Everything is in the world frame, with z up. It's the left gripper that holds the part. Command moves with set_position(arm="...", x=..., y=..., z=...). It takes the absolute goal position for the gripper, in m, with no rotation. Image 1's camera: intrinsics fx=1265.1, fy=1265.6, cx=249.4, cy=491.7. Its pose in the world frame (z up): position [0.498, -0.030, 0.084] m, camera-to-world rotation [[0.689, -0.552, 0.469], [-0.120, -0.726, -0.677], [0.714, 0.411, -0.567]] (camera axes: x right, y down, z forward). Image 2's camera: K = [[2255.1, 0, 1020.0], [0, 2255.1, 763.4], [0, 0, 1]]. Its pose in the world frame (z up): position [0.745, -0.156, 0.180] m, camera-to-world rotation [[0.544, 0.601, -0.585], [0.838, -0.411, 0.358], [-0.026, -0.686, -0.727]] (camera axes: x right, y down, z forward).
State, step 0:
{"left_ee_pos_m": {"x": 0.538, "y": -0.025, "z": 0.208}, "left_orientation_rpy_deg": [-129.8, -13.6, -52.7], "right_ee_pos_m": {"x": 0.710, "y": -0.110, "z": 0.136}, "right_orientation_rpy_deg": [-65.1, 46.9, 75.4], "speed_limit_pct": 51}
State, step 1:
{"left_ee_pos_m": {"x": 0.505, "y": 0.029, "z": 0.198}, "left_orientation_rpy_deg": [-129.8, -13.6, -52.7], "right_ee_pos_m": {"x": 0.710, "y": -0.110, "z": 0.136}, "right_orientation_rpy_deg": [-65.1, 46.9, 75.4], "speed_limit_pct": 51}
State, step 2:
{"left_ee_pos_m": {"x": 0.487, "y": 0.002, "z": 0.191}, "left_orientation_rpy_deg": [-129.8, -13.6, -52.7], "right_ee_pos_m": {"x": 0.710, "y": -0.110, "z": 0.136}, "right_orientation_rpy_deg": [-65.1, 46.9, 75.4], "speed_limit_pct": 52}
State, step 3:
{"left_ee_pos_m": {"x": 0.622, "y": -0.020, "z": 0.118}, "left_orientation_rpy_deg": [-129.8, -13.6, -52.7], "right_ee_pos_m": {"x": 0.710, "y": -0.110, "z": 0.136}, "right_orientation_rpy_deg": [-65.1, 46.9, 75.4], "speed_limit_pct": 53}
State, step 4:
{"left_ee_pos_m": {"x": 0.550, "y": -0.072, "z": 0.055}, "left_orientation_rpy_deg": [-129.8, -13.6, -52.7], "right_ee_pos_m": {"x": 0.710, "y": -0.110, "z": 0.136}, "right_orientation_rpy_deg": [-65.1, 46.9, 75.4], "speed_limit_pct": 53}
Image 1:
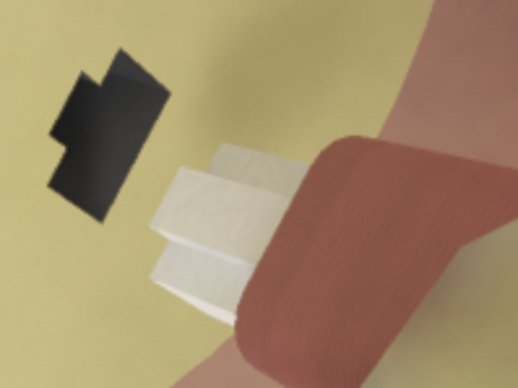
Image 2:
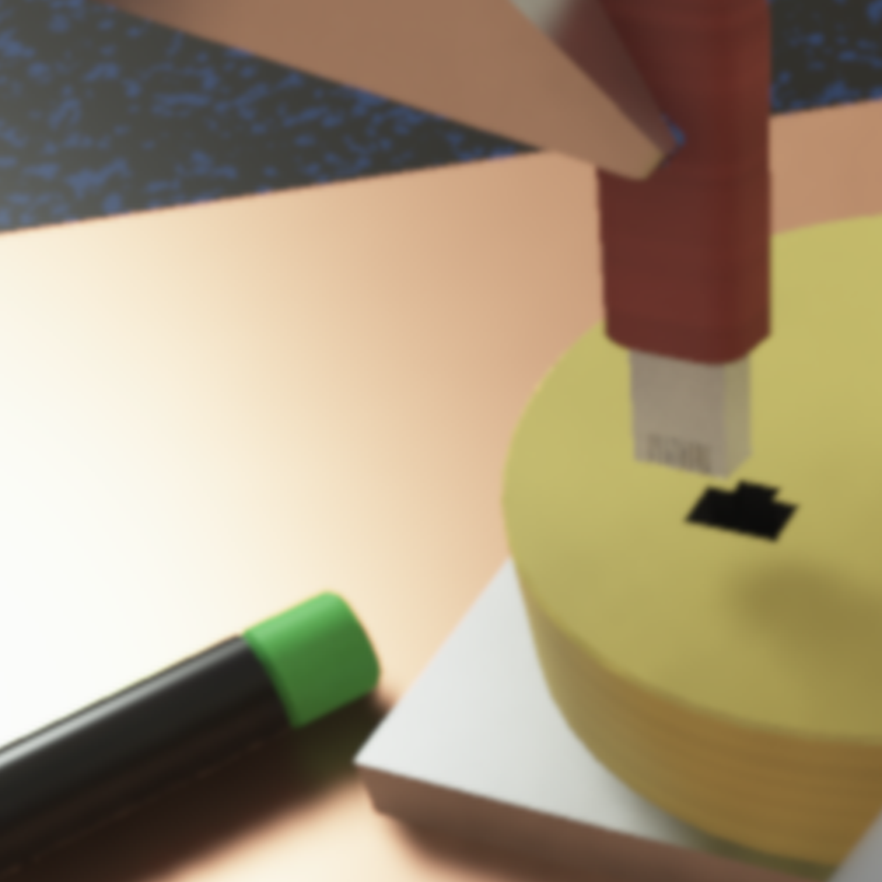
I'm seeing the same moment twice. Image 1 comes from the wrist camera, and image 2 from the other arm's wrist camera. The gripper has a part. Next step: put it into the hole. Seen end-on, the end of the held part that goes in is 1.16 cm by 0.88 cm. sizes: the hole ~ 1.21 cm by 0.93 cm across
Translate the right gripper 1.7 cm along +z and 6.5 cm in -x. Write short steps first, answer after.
Now at {"x": 0.710, "y": -0.110, "z": 0.136}
Move by {"x": -0.065, "y": 0.000, "z": 0.017}
x: 0.710 - 0.065 = 0.645
y: -0.110 + 0.000 = -0.110
z: 0.136 + 0.017 = 0.153
Answer: set_position(arm="right", x=0.645, y=-0.110, z=0.153)
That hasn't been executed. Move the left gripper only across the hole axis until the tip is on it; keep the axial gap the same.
set_position(arm="left", x=0.550, y=-0.067, z=0.055)
